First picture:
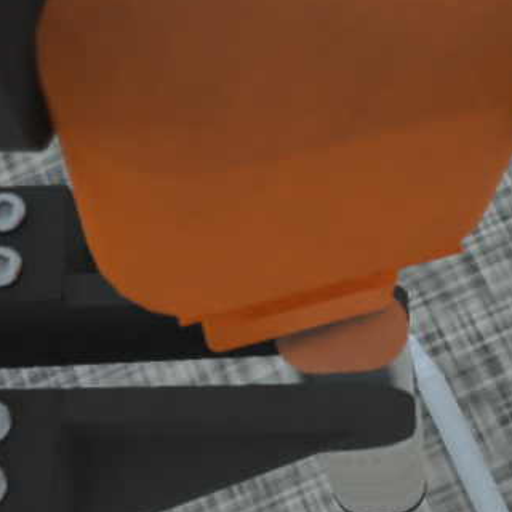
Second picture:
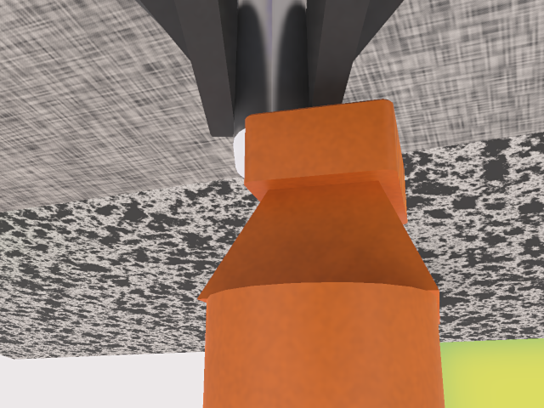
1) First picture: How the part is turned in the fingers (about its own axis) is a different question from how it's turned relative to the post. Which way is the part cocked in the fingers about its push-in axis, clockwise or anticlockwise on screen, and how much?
anticlockwise, 18°

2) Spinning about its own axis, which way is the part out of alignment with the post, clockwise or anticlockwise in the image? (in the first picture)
It's out anticlockwise.

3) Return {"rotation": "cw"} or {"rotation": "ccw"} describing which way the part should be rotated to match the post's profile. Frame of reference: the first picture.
{"rotation": "cw"}

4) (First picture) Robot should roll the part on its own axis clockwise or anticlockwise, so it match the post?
clockwise

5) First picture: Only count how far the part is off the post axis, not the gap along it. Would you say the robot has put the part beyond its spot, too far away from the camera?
Yes

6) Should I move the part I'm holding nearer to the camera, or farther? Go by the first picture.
I should move it nearer.

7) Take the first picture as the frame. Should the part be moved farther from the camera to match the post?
No

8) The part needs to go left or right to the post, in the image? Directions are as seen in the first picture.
Right

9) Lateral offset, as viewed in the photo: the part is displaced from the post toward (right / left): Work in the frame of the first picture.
Left

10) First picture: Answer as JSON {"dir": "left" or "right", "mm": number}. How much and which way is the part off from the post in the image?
{"dir": "left", "mm": 5}

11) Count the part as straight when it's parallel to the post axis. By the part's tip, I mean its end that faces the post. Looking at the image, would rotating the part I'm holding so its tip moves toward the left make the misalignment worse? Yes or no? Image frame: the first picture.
Yes

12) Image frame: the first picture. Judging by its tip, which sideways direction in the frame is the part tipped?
Left
